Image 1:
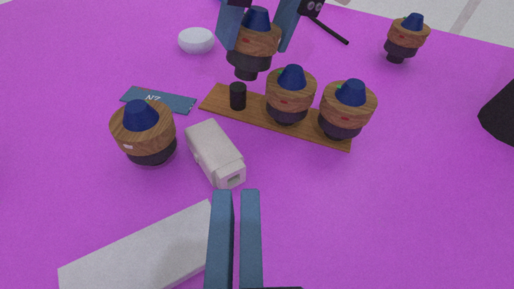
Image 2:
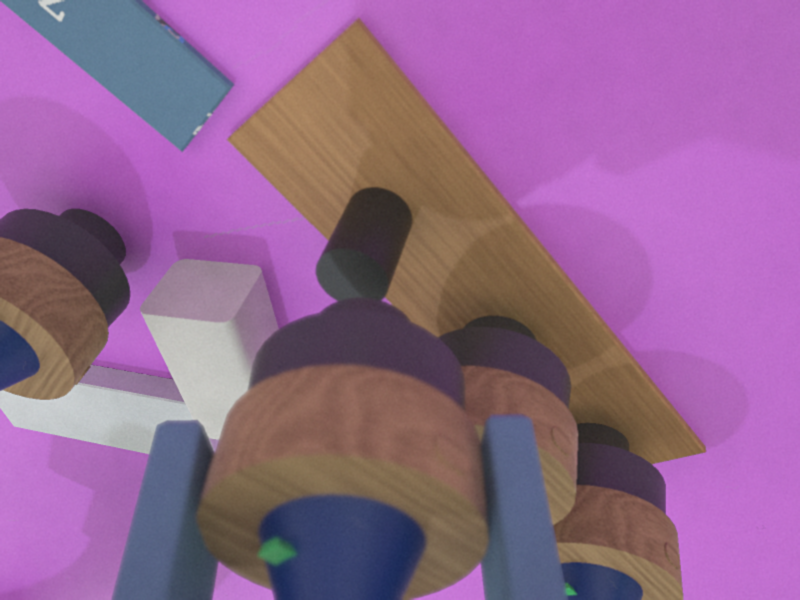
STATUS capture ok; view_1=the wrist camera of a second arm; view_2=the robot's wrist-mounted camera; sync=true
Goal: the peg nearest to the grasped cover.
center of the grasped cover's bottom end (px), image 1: [245, 75]
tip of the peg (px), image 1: [238, 86]
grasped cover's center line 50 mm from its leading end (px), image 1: [257, 18]
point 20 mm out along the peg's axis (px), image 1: [237, 68]
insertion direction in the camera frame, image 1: [-0.05, 0.64, 0.76]
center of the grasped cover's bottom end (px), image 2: [363, 336]
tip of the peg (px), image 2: [351, 279]
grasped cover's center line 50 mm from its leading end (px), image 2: [338, 576]
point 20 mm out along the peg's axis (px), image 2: [322, 344]
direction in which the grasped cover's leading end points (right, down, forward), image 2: [0.04, -0.66, 0.75]
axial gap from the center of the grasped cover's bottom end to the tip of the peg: 12.9 mm
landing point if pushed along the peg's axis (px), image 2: [379, 294]
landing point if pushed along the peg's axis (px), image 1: [245, 86]
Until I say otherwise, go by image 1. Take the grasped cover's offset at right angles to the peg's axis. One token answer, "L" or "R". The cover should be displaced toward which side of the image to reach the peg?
L
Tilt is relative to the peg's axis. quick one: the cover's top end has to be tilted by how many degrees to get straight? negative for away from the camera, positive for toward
+7°
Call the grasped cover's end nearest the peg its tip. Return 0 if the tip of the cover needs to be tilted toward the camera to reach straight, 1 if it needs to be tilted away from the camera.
1
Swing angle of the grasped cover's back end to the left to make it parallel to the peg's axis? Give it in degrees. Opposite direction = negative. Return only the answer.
9
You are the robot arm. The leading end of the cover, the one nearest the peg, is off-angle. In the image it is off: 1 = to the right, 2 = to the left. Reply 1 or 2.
2
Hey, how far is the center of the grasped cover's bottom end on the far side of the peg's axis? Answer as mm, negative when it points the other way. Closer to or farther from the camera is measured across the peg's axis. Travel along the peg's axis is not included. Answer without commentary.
-0.2
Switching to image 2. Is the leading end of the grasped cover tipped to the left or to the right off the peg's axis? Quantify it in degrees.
left, 10 deg
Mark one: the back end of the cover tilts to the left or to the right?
right
